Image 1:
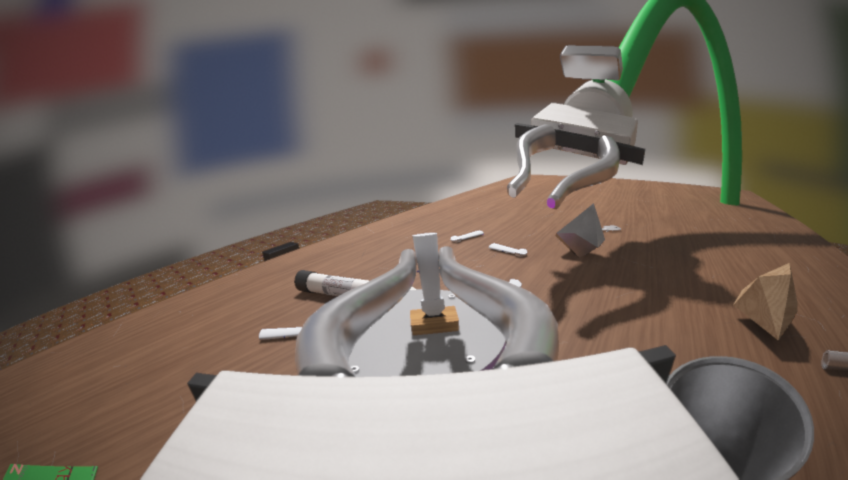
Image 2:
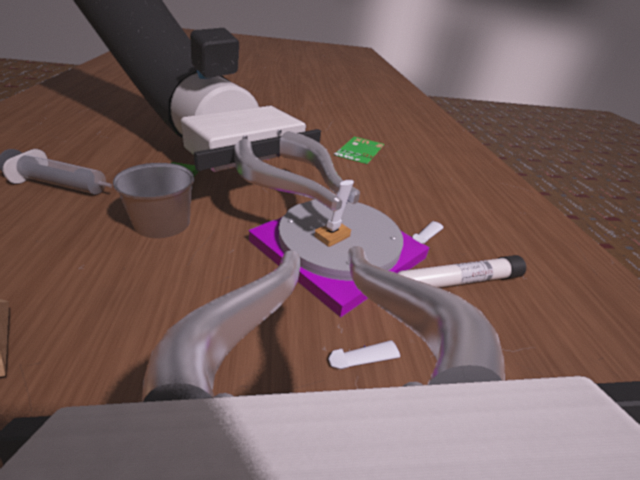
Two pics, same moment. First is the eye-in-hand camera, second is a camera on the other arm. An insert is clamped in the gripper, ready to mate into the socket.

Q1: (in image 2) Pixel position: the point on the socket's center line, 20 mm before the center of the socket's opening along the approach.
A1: (336, 207)
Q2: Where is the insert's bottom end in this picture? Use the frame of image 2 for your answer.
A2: (333, 229)
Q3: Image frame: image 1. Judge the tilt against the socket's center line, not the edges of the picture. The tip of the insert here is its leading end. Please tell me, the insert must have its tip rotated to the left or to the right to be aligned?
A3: To the left.
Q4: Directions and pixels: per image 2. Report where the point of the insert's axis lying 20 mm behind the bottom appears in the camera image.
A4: (339, 208)
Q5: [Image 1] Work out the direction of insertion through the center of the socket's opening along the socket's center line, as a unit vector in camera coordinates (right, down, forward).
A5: [0.08, 0.96, 0.28]
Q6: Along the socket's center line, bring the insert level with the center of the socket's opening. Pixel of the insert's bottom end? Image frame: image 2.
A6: (333, 230)
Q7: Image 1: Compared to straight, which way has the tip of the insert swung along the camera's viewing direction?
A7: Toward the camera
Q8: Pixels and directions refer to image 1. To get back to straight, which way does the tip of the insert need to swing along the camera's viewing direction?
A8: Away from the camera
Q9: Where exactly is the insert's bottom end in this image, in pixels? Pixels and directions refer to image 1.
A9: (434, 314)
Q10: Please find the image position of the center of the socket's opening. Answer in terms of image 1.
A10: (433, 315)
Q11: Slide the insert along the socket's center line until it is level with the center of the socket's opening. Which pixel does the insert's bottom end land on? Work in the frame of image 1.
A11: (434, 315)
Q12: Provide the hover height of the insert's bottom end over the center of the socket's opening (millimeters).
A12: 0.3
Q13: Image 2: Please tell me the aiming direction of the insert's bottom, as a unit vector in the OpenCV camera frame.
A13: [-0.20, 0.75, 0.63]
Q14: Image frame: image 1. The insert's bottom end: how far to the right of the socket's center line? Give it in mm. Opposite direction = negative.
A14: 0.3
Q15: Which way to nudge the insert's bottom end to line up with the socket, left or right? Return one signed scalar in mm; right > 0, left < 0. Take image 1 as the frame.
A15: -0.3
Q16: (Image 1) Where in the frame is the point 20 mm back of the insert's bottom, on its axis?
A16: (429, 277)
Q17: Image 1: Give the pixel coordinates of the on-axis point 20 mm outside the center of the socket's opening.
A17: (430, 279)
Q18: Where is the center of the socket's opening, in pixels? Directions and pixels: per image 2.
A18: (333, 230)
